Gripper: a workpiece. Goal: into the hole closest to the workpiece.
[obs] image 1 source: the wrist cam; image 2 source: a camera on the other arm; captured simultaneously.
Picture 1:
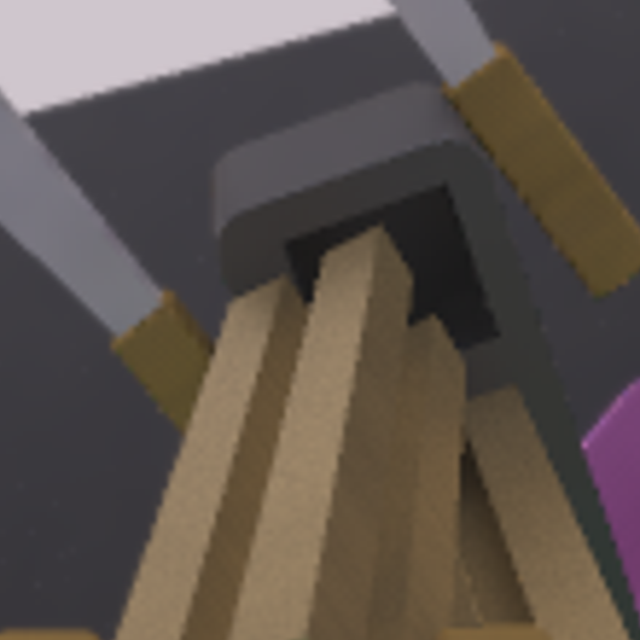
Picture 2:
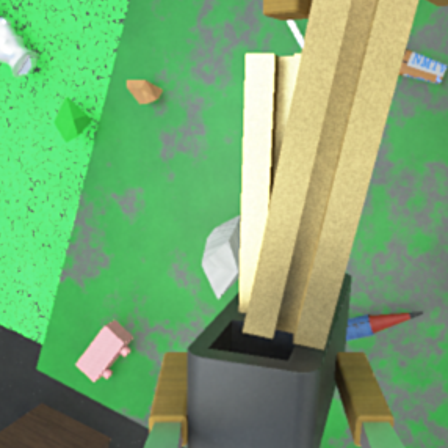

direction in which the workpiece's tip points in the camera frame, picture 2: [-0.18, 0.92, 0.34]
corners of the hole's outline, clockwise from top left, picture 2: (232, 319), (303, 329), (288, 360), (207, 348)
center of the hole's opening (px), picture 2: (257, 338)
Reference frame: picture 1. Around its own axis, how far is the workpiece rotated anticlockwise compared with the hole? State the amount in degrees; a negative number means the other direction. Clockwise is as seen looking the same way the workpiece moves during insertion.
11
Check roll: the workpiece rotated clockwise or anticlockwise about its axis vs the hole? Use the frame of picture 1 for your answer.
anticlockwise
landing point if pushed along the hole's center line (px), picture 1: (345, 321)
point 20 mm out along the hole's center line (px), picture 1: (411, 347)
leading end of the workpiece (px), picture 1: (348, 334)
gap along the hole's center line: 4.3 mm
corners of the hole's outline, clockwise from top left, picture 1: (282, 242), (447, 182), (500, 336), (339, 393)
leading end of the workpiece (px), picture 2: (284, 323)
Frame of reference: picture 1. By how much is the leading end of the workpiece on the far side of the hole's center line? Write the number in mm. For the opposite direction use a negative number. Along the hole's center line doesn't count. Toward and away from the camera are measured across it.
2.2
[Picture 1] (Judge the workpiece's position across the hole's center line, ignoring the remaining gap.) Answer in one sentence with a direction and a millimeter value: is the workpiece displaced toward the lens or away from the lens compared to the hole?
It is displaced 2.2 mm away from the lens.
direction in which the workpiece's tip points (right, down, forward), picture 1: [0.15, -0.39, 0.91]
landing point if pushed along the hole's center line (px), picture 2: (283, 339)
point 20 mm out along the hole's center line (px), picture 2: (260, 264)
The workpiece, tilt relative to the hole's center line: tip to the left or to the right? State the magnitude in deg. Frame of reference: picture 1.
right, 10°
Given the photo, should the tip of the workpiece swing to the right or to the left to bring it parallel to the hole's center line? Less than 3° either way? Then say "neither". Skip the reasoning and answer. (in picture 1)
left
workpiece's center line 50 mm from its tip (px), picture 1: (308, 537)
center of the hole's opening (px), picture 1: (392, 289)
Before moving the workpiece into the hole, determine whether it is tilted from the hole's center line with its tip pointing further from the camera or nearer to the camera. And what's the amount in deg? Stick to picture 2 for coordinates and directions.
further, 2°
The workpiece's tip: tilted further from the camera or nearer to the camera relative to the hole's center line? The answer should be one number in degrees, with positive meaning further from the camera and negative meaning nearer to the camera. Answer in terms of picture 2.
2
